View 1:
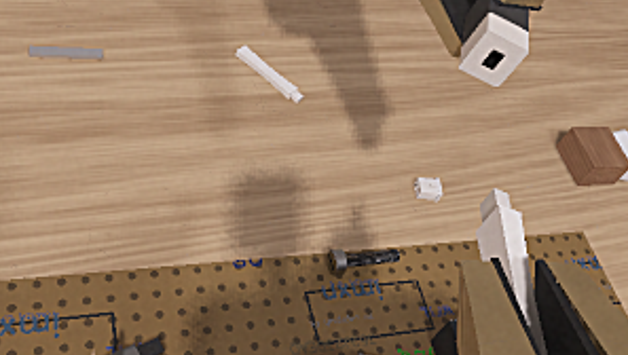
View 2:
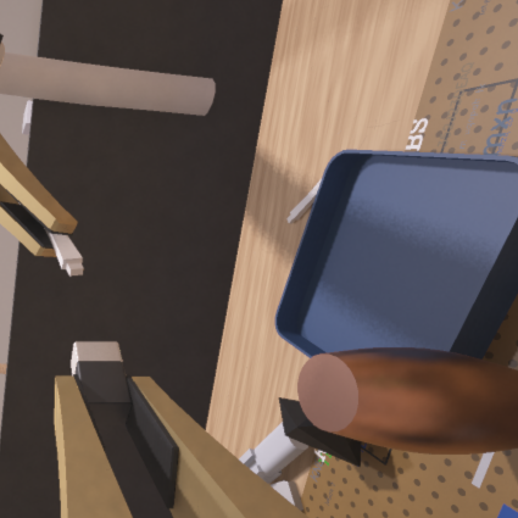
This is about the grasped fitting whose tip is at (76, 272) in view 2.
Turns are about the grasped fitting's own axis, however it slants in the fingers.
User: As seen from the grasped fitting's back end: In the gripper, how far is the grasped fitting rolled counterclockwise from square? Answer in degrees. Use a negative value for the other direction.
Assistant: -26
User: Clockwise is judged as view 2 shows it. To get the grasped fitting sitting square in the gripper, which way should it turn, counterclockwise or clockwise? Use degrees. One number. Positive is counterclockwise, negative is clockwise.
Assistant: -26
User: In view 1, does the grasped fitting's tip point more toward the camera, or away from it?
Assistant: away
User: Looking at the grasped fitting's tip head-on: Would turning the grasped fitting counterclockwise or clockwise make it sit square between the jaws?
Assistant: clockwise
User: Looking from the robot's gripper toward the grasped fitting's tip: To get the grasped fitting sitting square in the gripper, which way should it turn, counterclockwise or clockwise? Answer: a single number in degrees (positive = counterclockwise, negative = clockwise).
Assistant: +26
